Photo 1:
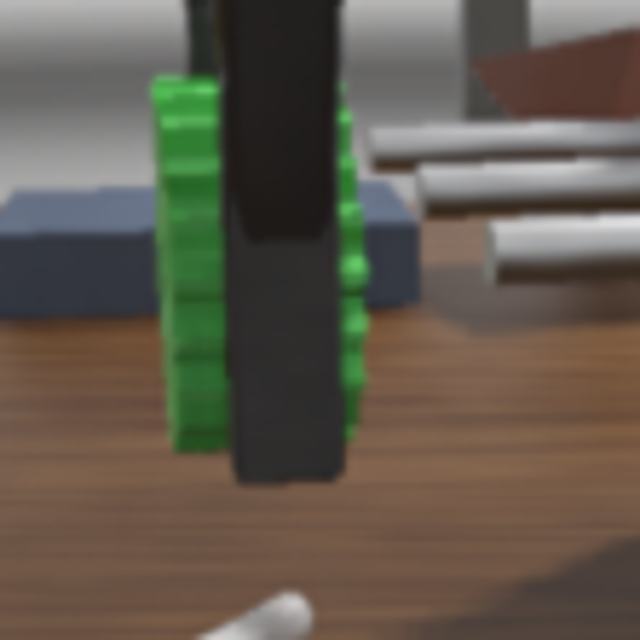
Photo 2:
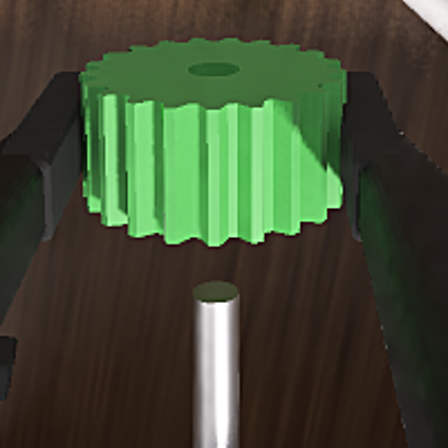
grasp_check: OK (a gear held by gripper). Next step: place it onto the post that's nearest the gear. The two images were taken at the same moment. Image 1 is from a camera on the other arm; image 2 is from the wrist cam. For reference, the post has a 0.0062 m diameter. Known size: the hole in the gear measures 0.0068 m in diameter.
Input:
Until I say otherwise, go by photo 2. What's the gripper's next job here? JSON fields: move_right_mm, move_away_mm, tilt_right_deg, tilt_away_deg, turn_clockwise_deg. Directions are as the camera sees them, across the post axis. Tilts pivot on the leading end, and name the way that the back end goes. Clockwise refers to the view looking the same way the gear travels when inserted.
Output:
{"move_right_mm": 0.0, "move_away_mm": -0.2, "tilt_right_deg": 0, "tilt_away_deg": 0, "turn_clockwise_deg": 0}
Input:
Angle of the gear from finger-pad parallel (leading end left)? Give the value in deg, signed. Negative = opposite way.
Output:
0
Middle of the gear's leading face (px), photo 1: (339, 262)
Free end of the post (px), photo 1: (490, 254)
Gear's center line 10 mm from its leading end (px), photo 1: (232, 266)
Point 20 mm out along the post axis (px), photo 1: (280, 262)
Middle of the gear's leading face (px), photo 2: (214, 189)
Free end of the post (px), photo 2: (215, 292)
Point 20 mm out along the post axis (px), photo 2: (214, 149)
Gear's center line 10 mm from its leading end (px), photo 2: (214, 116)
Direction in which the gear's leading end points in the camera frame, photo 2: [0.00, 0.98, 0.18]
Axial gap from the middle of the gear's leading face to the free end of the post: 1.4 cm
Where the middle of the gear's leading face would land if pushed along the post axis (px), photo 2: (215, 291)
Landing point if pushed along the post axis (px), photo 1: (490, 256)
